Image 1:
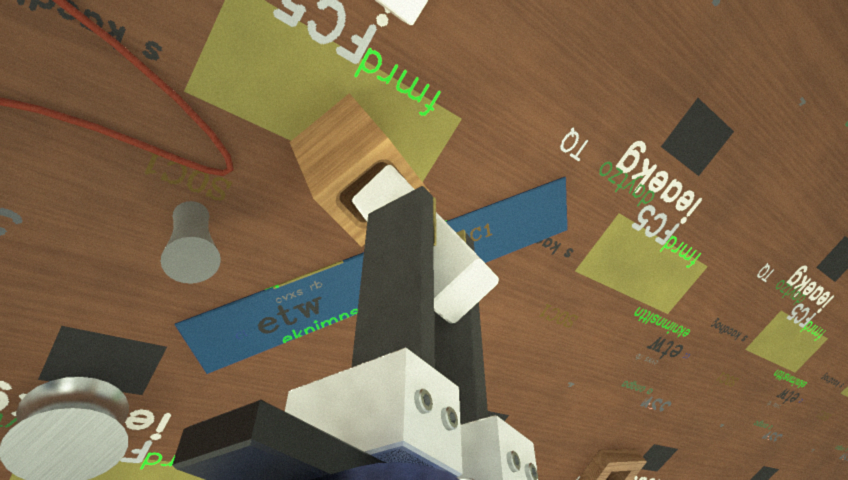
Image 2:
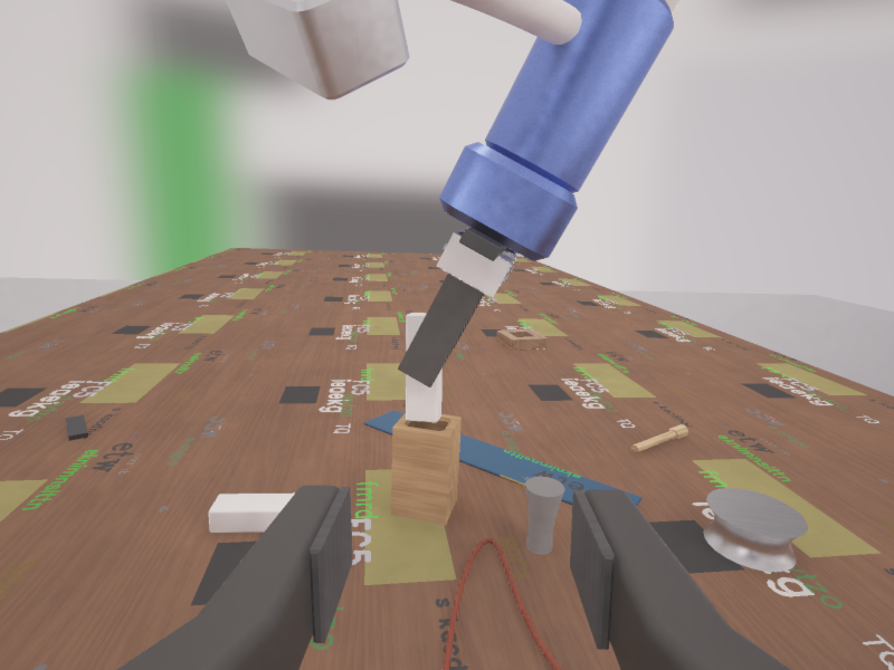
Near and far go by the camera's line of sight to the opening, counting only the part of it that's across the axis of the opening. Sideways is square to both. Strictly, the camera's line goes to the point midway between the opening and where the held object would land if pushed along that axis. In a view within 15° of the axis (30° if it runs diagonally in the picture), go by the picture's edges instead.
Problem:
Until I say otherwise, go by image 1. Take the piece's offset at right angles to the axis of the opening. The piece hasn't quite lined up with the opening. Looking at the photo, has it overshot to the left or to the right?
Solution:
It has overshot to the right.
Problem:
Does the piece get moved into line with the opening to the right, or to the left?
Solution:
left
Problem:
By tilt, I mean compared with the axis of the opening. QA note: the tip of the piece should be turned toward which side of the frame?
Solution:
Right
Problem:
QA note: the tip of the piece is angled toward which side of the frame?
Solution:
Left
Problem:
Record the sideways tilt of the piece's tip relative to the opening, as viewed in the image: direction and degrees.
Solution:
Left, 4°
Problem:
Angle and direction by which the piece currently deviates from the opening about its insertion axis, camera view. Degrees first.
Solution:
4° counterclockwise
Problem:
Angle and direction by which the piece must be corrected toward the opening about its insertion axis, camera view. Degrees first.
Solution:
4° clockwise
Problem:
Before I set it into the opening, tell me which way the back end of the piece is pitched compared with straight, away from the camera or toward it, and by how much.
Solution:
Away from the camera by 6°
